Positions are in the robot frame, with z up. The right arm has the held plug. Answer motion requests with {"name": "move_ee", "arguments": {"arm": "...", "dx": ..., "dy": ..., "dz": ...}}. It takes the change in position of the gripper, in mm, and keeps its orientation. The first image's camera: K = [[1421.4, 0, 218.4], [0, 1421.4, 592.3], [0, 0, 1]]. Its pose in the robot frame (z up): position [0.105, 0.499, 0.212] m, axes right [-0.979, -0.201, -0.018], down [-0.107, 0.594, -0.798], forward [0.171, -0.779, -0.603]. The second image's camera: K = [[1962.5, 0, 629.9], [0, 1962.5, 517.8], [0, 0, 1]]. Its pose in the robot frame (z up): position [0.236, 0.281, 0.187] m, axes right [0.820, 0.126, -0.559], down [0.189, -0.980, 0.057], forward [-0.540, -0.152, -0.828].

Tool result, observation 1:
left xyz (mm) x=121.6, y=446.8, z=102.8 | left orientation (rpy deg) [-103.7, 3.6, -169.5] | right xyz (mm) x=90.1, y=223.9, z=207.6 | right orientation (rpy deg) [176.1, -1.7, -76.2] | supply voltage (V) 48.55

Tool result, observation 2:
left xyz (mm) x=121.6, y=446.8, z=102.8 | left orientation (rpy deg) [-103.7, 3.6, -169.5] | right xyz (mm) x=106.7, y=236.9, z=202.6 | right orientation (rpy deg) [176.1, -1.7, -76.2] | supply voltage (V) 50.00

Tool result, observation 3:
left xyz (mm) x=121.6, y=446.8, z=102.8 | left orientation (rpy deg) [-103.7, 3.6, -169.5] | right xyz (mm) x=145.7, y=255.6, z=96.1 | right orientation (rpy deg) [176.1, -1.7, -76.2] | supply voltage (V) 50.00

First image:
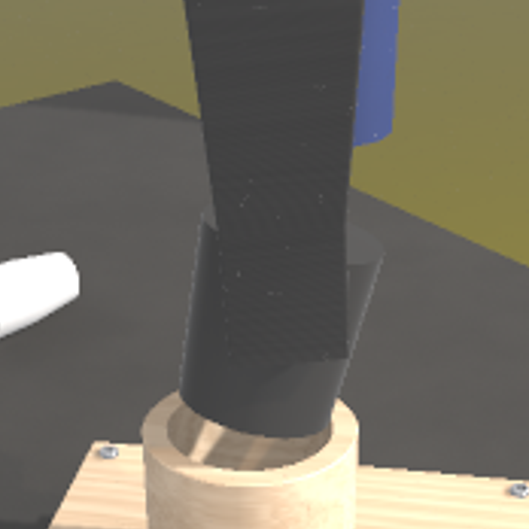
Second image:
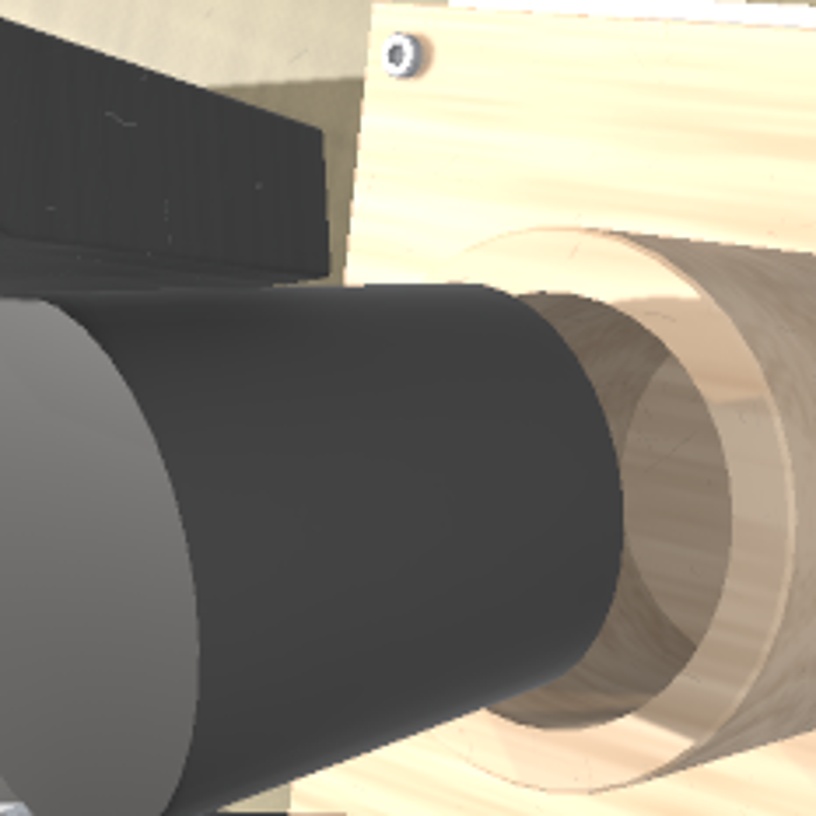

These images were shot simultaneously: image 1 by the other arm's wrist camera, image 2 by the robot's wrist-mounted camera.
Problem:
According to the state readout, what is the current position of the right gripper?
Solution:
x=145.7, y=255.6, z=96.1
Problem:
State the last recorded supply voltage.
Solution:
50.00 V
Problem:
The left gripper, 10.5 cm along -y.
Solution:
{"name": "move_ee", "arguments": {"arm": "left", "dx": 0.0, "dy": -105.0, "dz": 0.0}}
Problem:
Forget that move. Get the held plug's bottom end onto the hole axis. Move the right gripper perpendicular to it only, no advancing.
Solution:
{"name": "move_ee", "arguments": {"arm": "right", "dx": 1.3, "dy": -1.8, "dz": 0.0}}
